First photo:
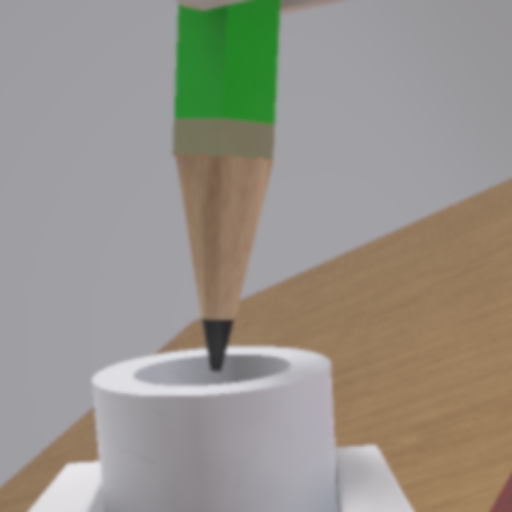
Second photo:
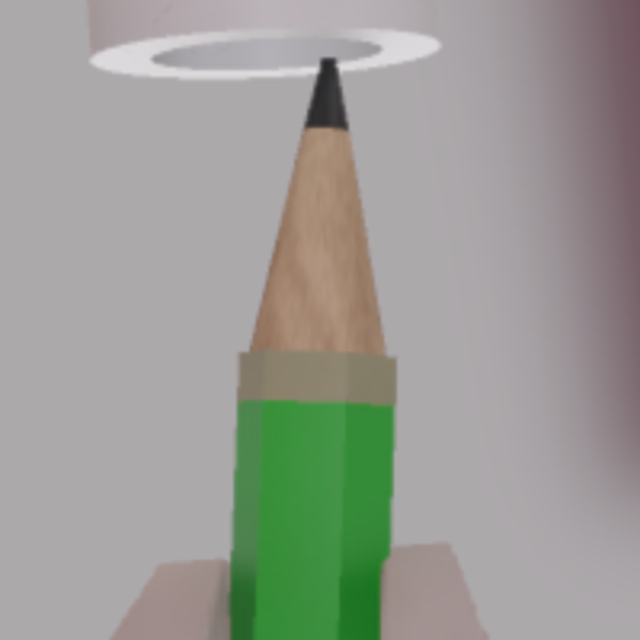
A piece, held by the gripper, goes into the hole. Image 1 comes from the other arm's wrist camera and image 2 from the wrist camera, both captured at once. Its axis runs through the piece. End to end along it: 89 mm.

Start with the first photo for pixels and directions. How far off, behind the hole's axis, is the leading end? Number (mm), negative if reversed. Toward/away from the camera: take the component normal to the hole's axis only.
-3.8

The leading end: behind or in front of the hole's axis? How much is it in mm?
In front, 3.8 mm

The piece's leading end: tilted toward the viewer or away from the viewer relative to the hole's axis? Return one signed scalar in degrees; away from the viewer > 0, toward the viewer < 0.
-5

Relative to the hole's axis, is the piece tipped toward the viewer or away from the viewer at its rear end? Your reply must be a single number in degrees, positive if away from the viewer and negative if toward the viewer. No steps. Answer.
5

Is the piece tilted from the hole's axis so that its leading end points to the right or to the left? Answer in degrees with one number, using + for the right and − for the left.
-6

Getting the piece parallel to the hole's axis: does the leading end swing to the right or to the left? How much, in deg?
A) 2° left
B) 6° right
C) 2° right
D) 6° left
B

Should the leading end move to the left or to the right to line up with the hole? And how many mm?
Left, 0.3 mm
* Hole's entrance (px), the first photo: (212, 369)
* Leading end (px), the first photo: (215, 370)
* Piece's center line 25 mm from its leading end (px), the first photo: (228, 71)
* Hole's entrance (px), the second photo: (268, 55)
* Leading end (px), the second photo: (329, 59)
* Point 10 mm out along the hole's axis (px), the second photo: (279, 221)
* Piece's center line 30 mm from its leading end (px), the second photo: (310, 562)
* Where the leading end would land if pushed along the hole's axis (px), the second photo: (328, 49)
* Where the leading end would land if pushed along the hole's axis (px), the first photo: (216, 377)

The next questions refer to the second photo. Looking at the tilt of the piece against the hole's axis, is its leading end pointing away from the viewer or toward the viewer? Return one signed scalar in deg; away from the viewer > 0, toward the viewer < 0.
5

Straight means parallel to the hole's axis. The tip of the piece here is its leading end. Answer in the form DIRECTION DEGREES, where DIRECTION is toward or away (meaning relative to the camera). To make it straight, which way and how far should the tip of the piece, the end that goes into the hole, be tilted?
toward 5
